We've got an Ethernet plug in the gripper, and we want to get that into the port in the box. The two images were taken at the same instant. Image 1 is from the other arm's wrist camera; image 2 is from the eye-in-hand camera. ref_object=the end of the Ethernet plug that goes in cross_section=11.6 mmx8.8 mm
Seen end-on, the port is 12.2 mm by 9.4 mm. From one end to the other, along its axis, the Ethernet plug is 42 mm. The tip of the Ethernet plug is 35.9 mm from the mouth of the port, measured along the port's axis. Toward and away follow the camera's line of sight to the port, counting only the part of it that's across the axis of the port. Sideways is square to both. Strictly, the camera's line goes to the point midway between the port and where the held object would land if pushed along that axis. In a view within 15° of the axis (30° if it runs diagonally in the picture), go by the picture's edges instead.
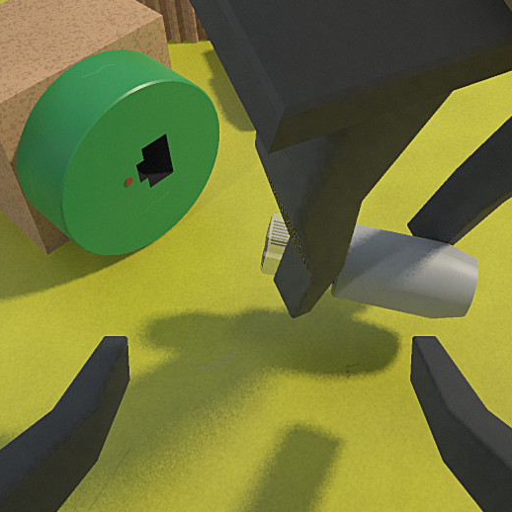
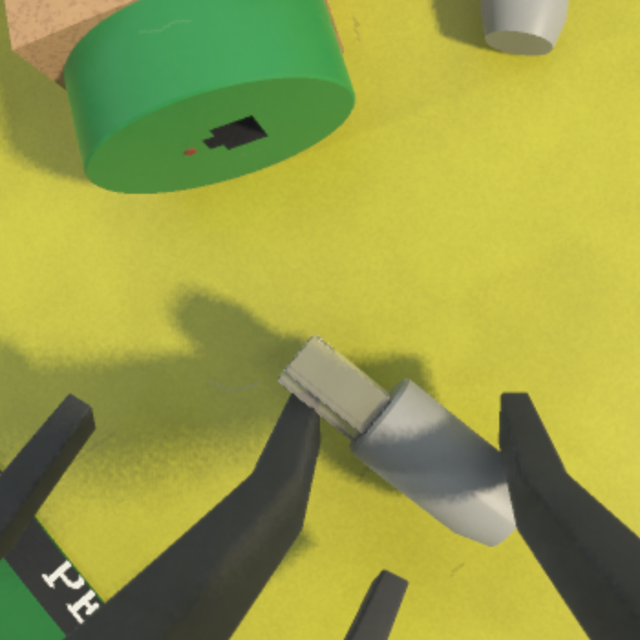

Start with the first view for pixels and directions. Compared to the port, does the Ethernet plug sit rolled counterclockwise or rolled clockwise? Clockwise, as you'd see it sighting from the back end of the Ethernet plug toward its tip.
clockwise
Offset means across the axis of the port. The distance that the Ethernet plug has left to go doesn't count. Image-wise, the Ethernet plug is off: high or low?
Low
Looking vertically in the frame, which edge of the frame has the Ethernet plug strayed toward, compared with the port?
The bottom edge
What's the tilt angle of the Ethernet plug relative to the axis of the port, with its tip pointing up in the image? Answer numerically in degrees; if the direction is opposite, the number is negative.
-23.5
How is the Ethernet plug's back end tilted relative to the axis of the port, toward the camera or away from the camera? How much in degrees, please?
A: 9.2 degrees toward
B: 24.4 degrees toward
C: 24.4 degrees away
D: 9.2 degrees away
C
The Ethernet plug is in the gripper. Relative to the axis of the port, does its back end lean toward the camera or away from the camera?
away
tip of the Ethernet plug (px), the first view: [266, 243]
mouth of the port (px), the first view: [158, 161]
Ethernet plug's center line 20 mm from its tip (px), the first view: [362, 264]
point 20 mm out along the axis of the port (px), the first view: [216, 203]
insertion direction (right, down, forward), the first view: [-0.71, -0.49, 0.51]
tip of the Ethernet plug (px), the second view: [300, 350]
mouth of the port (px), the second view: [239, 133]
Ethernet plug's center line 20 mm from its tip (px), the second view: [402, 433]
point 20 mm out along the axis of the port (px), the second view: [274, 251]
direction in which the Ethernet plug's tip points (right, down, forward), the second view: [-0.77, -0.63, 0.00]
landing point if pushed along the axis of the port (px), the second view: [236, 135]
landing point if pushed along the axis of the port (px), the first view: [156, 163]
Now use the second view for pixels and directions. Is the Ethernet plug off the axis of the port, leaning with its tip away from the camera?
no
